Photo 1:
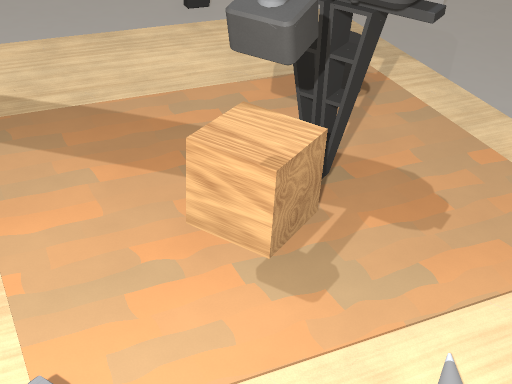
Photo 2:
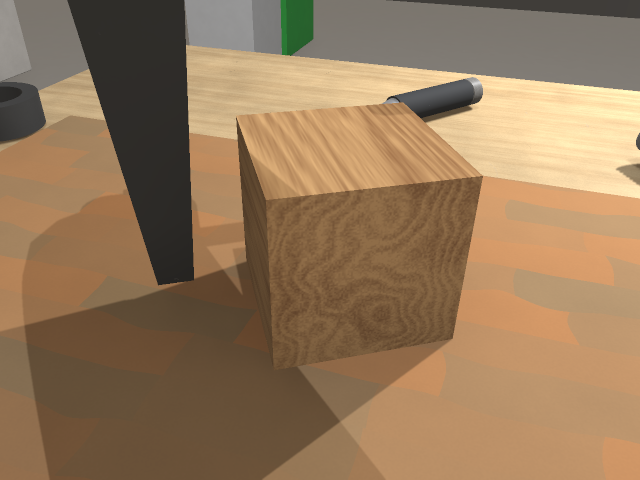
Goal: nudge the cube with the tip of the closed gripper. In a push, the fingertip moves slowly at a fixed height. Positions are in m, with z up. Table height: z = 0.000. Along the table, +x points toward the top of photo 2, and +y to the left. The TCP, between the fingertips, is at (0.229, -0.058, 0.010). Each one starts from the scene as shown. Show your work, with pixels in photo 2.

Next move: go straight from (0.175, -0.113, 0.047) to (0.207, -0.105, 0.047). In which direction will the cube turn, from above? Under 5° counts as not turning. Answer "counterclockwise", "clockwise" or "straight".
Center of mass: (343, 226)
Path: (337, 285) to (306, 215)
Looking along the push, its line passes 0.017 m left of the center of mass.
Pushing on the left turns it clockwise.
Answer: clockwise

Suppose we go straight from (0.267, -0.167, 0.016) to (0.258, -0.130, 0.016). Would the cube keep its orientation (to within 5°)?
Center of mass: (343, 226)
Path: (462, 208) to (374, 219)
Looking along the push, its line passes 0.025 m right of the center of mass.
Pushing on the right turns it counterclockwise.
Answer: No.

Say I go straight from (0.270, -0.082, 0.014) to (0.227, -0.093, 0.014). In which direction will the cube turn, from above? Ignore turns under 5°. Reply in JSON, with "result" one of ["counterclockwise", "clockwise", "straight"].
Center of mass: (343, 226)
Path: (255, 206) to (274, 268)
Looking along the push, its line passes 0.023 m right of the center of mass.
Pushing on the right turns it counterclockwise.
Answer: {"result": "counterclockwise"}

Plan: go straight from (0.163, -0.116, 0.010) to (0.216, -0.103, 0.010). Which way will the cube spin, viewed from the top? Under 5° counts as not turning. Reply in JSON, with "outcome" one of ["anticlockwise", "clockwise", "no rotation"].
Center of mass: (343, 226)
Path: (348, 429) to (301, 297)
Looking along the push, its line passes 0.016 m left of the center of mass.
Pushing on the left turns it clockwise.
Answer: {"outcome": "clockwise"}

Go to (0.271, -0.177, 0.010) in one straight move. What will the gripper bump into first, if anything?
Path of the gripper's tip: (175, 273) to (483, 216)
Height above the table: 0.010 m to 0.010 m
After 0.018 m, a finger hits the cube at (247, 143).
Answer: The cube

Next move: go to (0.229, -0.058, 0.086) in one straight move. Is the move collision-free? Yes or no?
Path of the gripper's tip: (175, 273) to (140, 53)
Height above the table: 0.010 m to 0.086 m
Nothing is in the way.
Answer: Yes
